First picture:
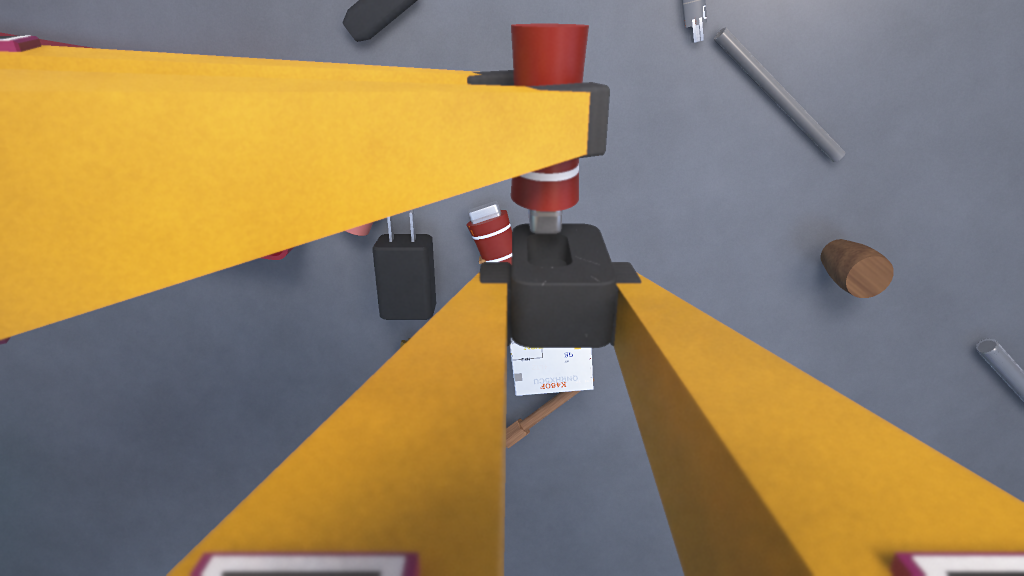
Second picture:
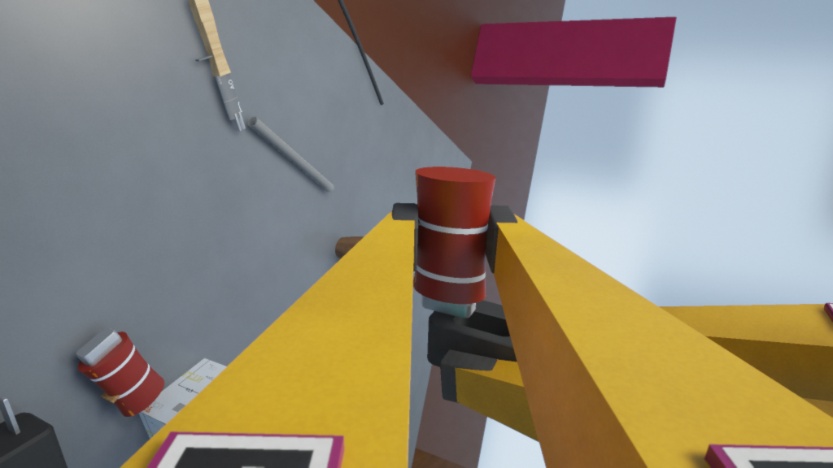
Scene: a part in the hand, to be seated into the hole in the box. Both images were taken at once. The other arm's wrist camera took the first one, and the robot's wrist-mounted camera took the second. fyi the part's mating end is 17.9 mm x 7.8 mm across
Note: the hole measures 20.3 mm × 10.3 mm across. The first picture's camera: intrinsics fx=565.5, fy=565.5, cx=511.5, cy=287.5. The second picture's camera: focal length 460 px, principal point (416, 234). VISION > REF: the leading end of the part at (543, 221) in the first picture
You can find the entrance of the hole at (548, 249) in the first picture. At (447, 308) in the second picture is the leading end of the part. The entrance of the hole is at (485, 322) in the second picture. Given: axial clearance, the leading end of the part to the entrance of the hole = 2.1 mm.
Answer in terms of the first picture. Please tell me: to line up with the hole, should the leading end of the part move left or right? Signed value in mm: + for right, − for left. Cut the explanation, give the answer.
+1.4
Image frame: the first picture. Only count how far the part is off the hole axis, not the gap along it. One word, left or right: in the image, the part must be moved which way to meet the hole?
right
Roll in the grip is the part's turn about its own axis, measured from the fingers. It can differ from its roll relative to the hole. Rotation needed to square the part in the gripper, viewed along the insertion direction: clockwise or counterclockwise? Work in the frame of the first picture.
Counterclockwise
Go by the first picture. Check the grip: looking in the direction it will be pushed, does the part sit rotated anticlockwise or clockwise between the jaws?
It sits rotated clockwise between the jaws.
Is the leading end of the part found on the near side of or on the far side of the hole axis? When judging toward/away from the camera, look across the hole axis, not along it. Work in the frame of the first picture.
far side
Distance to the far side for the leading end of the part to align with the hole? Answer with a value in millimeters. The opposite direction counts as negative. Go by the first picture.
-13.0
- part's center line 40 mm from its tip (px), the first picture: (548, 55)
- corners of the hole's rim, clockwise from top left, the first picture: (526, 233), (566, 233), (573, 266), (527, 266)
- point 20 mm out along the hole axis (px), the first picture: (551, 166)
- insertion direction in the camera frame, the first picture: [0.00, 0.89, 0.45]
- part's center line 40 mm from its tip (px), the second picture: (453, 193)
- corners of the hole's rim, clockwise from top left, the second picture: (461, 307), (519, 323), (511, 339), (450, 322)
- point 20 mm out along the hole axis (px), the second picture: (489, 267)
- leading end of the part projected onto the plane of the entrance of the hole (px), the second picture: (447, 313)
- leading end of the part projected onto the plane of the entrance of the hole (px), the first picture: (543, 229)
